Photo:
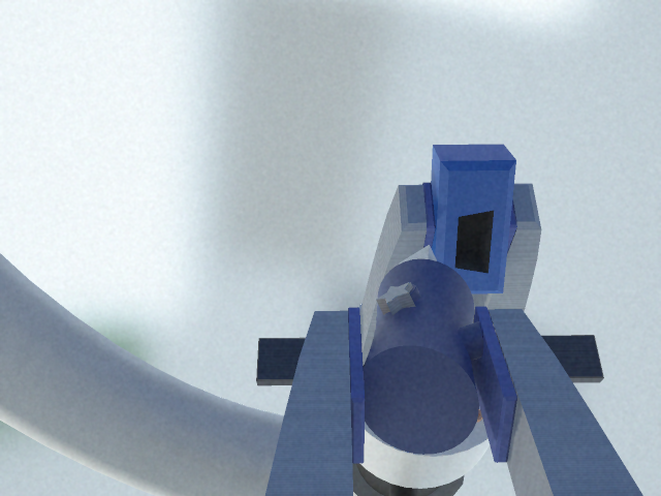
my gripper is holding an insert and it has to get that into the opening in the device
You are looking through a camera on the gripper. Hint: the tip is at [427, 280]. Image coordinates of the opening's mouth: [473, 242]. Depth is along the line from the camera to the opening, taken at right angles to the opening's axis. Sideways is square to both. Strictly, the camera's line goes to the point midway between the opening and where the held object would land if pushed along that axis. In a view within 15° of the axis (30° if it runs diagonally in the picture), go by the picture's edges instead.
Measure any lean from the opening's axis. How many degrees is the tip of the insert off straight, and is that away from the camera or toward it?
4°, away from the camera
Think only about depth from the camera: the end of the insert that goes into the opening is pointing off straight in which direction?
Away from the camera
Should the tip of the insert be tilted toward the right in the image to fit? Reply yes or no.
no
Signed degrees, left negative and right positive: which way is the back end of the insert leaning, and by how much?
-8°
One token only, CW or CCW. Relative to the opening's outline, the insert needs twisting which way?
CW
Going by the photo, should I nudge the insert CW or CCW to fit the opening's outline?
Nudge it 26° CW.
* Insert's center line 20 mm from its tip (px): [423, 321]
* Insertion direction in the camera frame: [0.01, -0.41, 0.91]
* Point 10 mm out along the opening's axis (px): [481, 259]
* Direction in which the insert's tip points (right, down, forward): [0.17, -0.39, 0.91]
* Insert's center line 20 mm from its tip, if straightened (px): [439, 324]
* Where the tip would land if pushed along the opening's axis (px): [421, 256]
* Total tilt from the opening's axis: 9 degrees
